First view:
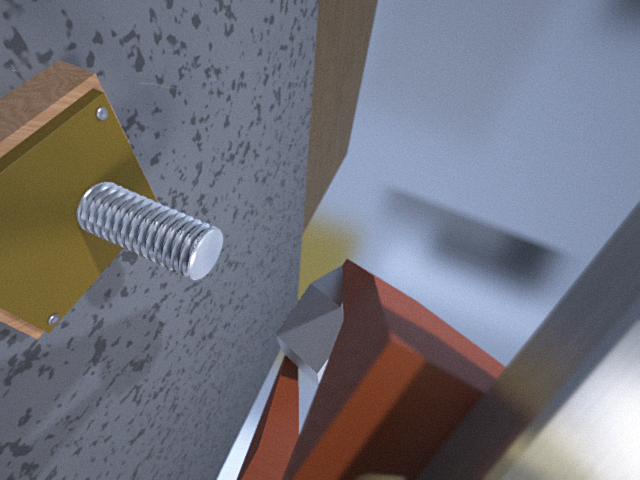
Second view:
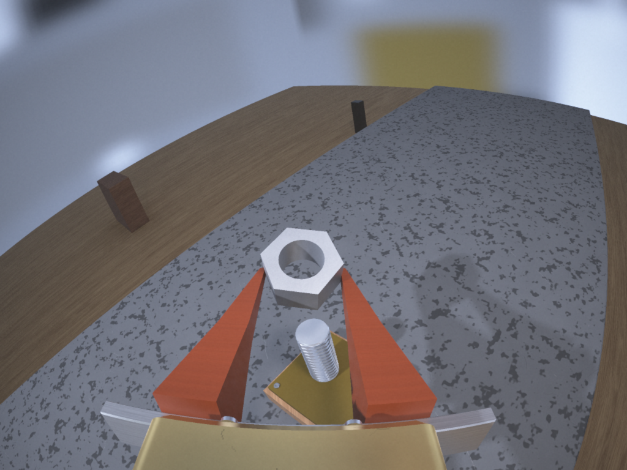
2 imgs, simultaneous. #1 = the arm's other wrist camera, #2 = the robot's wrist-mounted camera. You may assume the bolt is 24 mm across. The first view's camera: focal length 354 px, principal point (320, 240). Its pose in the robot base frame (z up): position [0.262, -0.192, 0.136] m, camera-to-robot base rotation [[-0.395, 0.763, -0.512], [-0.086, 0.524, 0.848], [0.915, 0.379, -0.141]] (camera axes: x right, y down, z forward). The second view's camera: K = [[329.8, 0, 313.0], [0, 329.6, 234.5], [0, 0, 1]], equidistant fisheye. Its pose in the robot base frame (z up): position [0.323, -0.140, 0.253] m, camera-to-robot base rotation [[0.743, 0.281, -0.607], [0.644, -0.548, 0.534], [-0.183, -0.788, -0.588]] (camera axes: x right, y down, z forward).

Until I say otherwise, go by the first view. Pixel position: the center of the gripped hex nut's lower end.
(313, 308)
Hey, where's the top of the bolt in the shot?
(208, 254)
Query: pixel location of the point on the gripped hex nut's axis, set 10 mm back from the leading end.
(332, 324)
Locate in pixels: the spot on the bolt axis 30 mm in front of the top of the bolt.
(273, 283)
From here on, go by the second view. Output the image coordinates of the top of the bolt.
(311, 331)
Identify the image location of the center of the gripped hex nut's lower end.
(302, 277)
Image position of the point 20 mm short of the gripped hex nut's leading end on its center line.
(301, 259)
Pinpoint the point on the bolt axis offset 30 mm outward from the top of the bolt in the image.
(302, 302)
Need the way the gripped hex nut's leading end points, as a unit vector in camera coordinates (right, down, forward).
[0.00, 0.59, 0.81]
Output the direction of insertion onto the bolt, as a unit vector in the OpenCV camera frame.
[0.18, 0.79, 0.59]
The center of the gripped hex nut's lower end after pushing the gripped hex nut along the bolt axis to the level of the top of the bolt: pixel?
(317, 327)
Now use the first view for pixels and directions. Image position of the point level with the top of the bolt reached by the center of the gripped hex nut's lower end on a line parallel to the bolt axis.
(209, 261)
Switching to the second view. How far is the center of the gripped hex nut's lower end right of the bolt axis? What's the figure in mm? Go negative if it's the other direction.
4
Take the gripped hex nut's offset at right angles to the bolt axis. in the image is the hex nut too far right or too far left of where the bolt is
too far right
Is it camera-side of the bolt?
No.
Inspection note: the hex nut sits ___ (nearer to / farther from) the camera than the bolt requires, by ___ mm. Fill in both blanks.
Farther from, 2 mm
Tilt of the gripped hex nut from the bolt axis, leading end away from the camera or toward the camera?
away
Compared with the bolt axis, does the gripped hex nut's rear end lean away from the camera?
no
